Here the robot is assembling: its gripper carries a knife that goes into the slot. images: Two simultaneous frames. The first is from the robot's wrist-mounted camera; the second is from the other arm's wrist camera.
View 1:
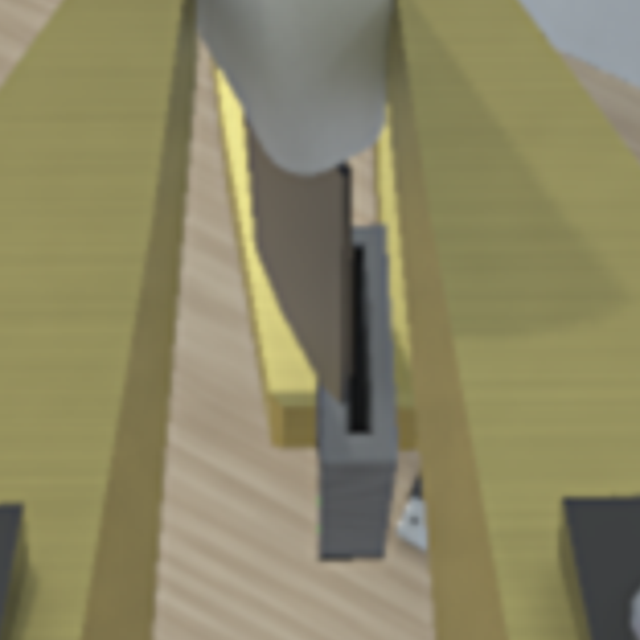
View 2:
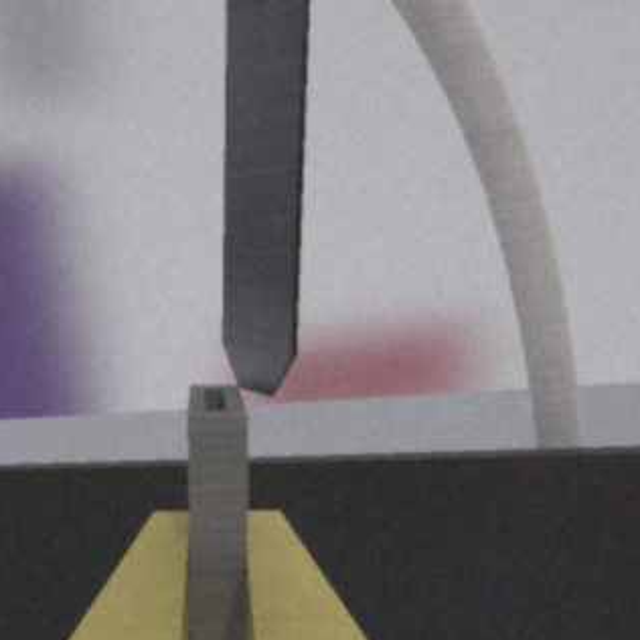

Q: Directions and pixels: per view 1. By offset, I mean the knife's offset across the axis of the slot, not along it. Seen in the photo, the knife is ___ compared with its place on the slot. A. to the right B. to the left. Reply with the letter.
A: B
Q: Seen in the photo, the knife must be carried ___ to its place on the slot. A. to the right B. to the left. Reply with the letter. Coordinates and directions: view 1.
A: A
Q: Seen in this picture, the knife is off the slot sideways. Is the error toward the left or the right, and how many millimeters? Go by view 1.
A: Toward the left, 7 mm
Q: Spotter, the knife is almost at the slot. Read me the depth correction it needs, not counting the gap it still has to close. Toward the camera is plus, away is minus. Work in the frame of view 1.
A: -2 mm
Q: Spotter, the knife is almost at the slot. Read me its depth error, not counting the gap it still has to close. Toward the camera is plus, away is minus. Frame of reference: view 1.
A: +2 mm
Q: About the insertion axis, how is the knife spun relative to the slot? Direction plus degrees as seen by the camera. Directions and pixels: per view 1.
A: CCW 27.5°
